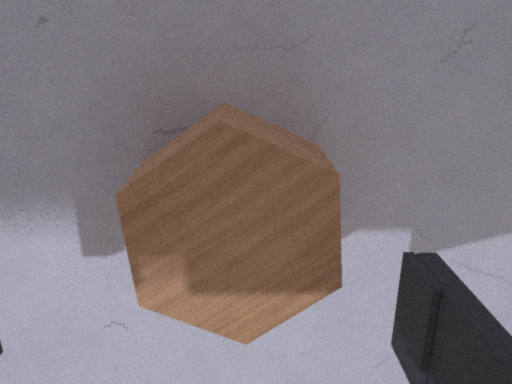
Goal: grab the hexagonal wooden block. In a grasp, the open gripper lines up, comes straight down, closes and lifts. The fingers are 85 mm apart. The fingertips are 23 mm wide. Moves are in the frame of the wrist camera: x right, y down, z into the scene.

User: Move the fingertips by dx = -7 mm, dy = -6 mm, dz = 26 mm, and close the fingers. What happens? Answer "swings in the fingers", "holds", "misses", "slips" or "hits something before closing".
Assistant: holds
